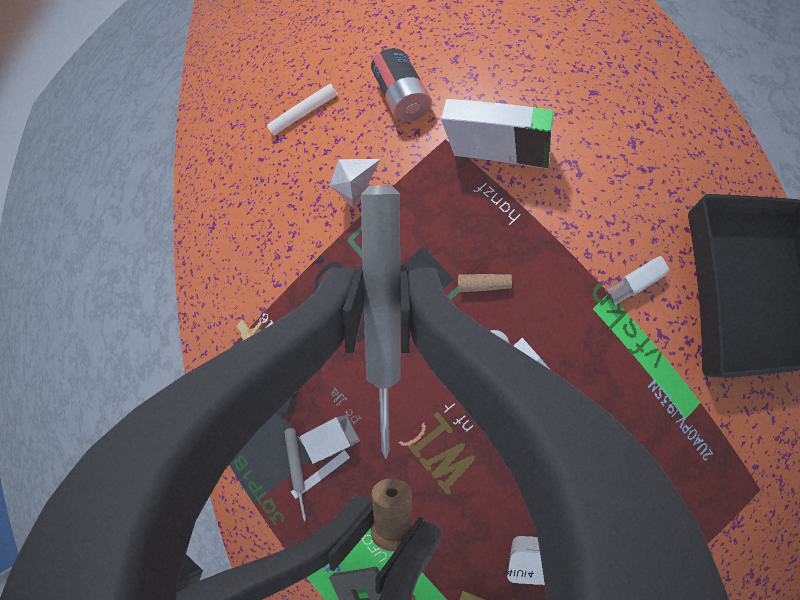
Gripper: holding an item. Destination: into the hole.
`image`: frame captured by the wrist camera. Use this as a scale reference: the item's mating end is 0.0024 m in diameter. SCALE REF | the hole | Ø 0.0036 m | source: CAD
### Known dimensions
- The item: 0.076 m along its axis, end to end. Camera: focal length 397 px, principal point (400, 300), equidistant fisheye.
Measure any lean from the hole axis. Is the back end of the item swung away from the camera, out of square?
Yes
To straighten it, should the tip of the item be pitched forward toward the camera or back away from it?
The tip should be pitched back away from the camera.
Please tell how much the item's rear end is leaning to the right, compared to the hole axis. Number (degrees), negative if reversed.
0
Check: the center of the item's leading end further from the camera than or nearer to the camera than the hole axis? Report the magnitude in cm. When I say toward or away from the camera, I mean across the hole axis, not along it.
0.47 cm further
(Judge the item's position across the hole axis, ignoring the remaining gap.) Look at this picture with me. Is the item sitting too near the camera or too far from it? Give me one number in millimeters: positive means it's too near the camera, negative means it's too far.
-4.7 mm
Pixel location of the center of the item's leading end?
(385, 458)
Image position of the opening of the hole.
(391, 492)
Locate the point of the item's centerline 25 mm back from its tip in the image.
(383, 385)
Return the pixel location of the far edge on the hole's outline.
(391, 487)
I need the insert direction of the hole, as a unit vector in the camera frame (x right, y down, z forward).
[0.01, 0.92, 0.39]
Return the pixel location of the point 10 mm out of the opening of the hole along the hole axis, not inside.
(391, 470)
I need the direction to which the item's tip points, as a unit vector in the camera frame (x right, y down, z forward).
[0.00, 0.96, 0.29]
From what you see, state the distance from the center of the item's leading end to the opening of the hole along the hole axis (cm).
1.02
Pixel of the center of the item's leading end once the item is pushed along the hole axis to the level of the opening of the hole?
(386, 480)
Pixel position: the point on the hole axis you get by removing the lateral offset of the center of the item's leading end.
(391, 470)
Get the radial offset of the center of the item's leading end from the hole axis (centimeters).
0.49
